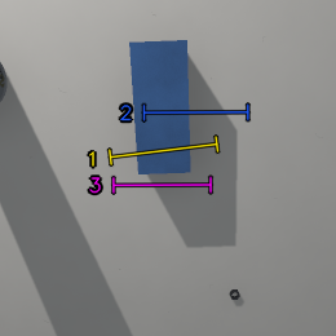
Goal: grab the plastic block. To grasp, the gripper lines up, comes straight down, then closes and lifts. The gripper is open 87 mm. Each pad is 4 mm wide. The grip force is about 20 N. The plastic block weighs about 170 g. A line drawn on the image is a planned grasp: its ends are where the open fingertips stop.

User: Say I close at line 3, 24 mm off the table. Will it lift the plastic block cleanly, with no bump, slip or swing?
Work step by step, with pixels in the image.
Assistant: Open fingertips: (113, 185) and (210, 184)
Way in: clear.
Between the pads: nothing. They close 10 mm to the side of it.
Answer: No.
